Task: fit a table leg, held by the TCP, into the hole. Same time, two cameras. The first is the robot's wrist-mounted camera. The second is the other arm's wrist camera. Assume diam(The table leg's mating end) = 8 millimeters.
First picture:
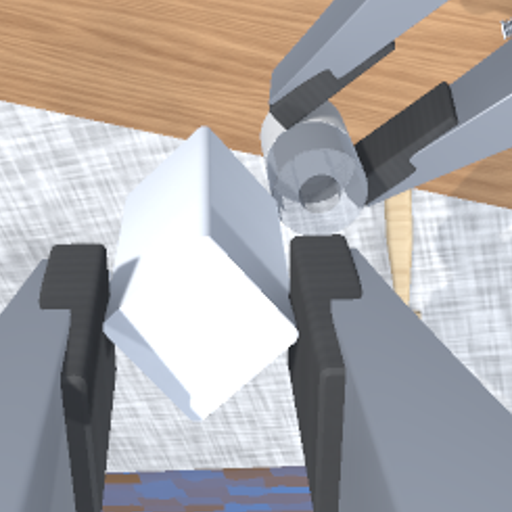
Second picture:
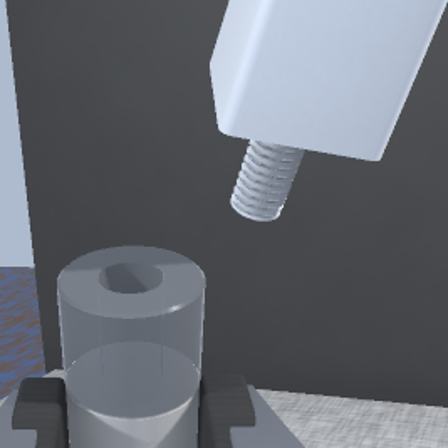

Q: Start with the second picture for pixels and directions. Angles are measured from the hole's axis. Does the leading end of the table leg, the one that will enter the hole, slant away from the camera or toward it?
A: away
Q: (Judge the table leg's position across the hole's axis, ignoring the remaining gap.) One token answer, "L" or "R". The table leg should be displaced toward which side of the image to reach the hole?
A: L
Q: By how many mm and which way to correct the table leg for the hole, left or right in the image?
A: 17.2 mm left
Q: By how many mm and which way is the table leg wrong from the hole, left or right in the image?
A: 17.2 mm right
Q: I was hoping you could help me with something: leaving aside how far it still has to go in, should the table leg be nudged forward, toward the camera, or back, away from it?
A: forward
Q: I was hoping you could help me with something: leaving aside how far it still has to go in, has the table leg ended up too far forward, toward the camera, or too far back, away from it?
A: back
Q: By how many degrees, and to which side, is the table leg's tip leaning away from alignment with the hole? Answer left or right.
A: 13 degrees, left
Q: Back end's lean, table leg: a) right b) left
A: a
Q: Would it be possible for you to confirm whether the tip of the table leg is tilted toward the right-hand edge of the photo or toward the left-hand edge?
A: It is tilted toward the left-hand edge.
